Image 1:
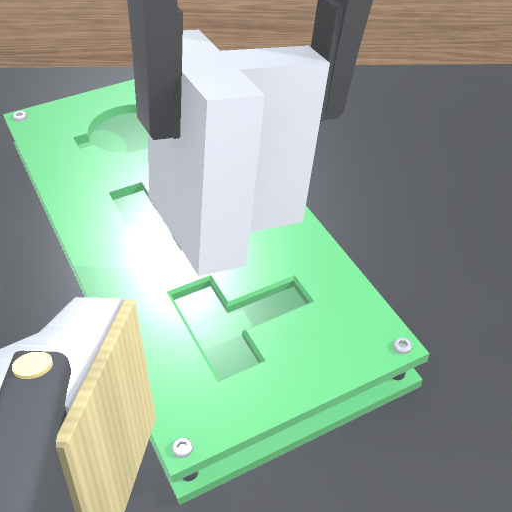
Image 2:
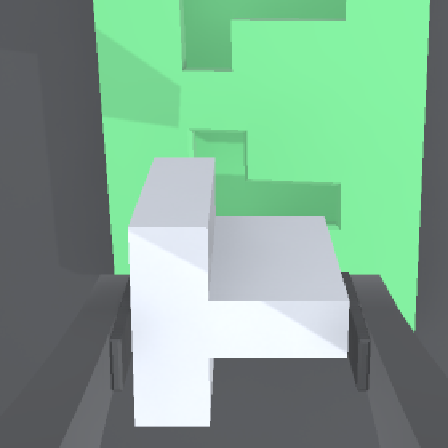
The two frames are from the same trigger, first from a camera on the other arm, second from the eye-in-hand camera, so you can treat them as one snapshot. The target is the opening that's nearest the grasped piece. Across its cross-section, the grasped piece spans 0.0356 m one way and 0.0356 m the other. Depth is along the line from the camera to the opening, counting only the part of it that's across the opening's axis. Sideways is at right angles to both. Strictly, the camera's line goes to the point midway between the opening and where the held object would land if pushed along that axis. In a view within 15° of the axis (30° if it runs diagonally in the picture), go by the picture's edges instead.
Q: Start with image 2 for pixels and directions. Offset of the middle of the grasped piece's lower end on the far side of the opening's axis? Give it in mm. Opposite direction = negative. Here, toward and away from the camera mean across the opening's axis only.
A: -3.9
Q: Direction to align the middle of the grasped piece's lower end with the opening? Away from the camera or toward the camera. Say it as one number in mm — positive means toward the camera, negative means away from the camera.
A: -3.9
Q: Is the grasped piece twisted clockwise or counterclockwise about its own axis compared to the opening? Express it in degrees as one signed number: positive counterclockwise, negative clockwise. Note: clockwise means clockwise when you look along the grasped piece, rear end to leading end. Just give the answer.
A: -1
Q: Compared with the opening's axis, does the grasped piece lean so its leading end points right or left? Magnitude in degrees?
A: left, 8°
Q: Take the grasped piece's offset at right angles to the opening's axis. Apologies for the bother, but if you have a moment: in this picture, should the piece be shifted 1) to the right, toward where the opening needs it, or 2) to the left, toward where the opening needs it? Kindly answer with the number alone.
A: 1
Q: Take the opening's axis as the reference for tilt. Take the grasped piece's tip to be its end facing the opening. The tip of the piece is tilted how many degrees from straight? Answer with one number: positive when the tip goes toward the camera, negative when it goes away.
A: -8°
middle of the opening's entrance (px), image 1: (249, 310)
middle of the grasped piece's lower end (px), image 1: (235, 222)
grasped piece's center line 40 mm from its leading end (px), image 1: (248, 77)
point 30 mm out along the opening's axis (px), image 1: (243, 237)
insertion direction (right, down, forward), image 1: [-0.01, 0.65, 0.76]
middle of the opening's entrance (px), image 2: (264, 203)
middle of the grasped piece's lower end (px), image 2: (239, 238)
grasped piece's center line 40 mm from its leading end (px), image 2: (239, 318)
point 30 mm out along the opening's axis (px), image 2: (242, 253)
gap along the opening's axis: 32.0 mm
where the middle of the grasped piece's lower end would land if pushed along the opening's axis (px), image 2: (263, 187)
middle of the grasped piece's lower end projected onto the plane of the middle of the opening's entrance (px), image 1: (242, 301)
